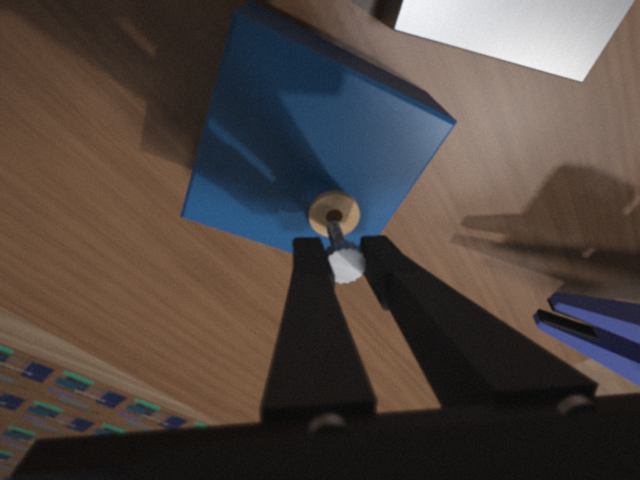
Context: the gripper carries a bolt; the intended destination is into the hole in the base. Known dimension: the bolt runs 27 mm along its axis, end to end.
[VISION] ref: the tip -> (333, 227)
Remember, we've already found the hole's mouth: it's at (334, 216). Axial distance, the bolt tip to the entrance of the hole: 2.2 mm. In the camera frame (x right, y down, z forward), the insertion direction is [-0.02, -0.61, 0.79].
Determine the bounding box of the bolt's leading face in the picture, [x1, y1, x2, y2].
[326, 220, 340, 233]
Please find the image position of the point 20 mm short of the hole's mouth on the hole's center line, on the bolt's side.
(338, 247)
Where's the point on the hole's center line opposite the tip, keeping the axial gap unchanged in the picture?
(334, 219)
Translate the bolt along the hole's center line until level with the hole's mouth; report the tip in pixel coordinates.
(332, 224)
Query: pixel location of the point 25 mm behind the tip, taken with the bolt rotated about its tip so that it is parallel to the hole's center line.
(338, 268)
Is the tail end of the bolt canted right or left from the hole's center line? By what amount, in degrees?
Right, 5°
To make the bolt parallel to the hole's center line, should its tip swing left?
No
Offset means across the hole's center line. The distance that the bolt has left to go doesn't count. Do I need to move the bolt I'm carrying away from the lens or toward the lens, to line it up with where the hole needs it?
I need to move it toward the lens.
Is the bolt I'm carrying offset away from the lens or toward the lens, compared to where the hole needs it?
It's offset away from the lens.
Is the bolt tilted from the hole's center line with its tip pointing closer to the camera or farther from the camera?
Farther
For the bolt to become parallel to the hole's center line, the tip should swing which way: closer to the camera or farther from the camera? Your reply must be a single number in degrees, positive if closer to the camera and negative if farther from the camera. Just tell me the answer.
5
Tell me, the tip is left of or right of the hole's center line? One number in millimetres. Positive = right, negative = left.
-1
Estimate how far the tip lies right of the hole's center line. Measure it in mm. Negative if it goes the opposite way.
-1
